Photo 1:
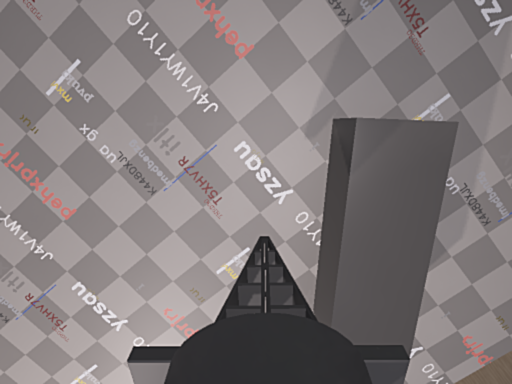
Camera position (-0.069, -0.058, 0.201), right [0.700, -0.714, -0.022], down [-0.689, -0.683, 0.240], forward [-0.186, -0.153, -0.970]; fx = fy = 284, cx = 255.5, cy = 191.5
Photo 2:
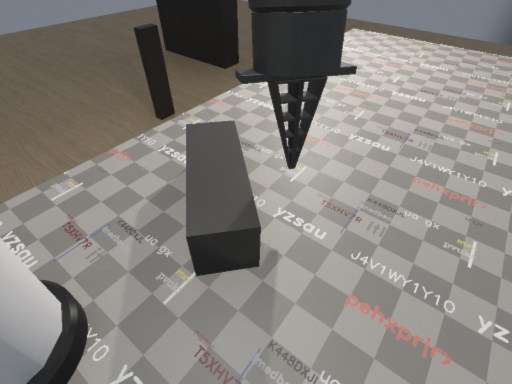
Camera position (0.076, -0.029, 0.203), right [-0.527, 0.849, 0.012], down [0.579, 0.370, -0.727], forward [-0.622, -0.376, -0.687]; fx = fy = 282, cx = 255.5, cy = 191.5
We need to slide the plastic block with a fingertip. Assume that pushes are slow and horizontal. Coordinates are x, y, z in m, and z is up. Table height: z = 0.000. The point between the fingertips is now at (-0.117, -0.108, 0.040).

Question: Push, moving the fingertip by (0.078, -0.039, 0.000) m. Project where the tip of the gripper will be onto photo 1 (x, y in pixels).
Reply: (408, 194)

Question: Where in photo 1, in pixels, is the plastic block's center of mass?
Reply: (369, 237)

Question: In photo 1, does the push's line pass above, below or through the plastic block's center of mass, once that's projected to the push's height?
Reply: Above it

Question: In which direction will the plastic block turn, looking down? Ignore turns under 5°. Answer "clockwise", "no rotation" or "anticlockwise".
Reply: clockwise
